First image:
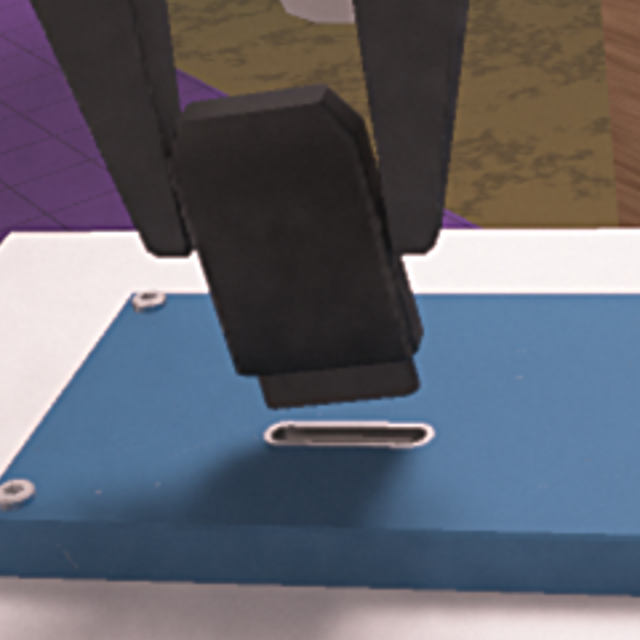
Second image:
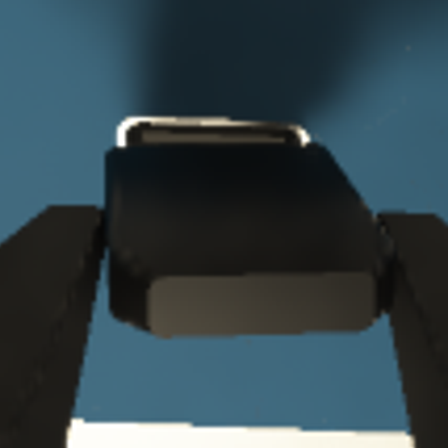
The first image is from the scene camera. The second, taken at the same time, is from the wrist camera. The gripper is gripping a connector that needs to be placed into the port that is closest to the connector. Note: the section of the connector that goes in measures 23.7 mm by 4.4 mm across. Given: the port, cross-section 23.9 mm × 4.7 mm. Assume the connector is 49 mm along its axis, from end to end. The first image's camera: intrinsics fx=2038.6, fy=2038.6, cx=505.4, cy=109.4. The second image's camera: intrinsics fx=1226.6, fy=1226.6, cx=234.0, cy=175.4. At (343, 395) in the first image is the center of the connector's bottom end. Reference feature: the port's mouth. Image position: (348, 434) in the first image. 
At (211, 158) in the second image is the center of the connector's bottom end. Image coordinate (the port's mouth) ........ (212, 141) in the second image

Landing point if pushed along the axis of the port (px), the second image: (212, 141)

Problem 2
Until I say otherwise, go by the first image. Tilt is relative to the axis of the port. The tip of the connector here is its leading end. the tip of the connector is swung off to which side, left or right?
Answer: right

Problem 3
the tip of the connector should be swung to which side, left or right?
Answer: left

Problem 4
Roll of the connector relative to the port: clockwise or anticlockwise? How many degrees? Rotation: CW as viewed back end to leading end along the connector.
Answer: 1° anticlockwise
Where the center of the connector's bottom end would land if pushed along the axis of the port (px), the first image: (348, 434)
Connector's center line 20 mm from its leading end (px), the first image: (307, 280)
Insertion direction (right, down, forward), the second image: [0.00, -0.36, 0.93]

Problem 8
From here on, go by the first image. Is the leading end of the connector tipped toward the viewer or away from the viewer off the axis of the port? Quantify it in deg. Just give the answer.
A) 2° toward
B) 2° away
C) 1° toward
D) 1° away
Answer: B

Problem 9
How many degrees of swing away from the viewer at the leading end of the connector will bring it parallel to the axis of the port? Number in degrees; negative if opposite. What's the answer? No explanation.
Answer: -2
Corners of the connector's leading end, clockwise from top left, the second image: (120, 143), (302, 140), (301, 173), (120, 176)
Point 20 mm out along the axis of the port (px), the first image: (331, 314)
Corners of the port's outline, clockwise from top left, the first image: (276, 424), (429, 426), (423, 444), (267, 441)
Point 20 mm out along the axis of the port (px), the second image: (209, 198)
